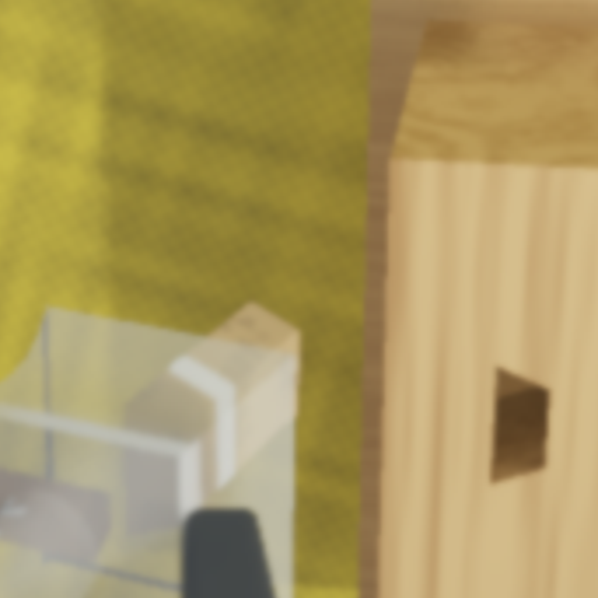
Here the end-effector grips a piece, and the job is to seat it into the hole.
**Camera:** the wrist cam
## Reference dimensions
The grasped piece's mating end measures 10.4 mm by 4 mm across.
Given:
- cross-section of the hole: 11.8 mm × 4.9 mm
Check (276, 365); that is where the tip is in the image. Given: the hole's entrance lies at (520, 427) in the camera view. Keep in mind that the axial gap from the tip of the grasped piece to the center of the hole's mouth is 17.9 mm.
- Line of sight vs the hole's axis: 26°
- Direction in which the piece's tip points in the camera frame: [0.41, -0.34, 0.85]
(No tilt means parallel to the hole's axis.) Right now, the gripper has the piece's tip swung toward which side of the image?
Right
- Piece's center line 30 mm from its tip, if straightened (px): (213, 557)
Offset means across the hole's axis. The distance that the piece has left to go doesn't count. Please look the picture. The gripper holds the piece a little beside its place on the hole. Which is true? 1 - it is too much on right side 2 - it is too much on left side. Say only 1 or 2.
2
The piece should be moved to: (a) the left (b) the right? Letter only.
b
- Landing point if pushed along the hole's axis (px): (304, 278)
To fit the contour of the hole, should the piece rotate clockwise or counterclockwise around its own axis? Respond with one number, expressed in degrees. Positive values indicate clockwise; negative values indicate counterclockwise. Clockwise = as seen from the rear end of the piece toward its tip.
0
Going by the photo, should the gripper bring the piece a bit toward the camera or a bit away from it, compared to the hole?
A bit away from the camera, 10.2 mm.
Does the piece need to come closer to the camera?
No.
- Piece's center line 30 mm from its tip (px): (85, 533)
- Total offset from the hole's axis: 23.1 mm
